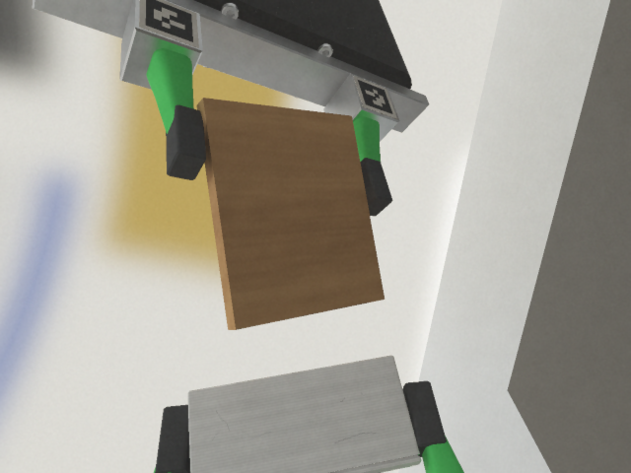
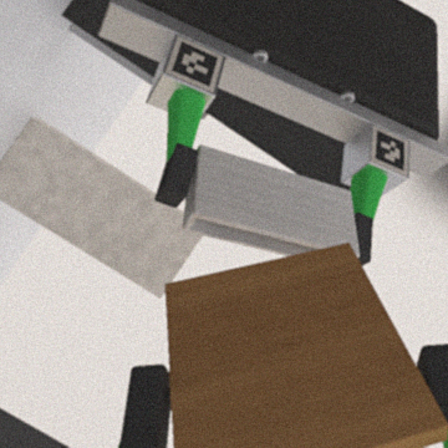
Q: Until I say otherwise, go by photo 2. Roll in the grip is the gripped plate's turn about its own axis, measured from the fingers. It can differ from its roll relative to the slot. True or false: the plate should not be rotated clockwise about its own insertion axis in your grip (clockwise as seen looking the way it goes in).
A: False

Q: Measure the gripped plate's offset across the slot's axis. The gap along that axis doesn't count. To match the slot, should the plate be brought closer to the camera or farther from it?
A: Farther

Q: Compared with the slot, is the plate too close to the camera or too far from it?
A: Too close

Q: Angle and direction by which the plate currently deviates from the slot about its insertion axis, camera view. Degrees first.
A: 30° counterclockwise

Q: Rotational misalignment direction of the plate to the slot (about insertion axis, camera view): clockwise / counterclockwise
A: counterclockwise

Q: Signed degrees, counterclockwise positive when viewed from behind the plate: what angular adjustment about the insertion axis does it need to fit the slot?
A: -30

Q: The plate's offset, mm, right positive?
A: -4.0 mm

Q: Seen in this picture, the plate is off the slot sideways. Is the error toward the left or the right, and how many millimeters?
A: Toward the left, 4.0 mm

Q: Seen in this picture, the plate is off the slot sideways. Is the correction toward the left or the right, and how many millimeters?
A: Toward the right, 4.0 mm

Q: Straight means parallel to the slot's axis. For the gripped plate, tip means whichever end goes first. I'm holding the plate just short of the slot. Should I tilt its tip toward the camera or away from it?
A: Toward the camera.

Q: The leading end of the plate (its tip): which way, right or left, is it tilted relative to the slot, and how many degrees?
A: Left, 10°
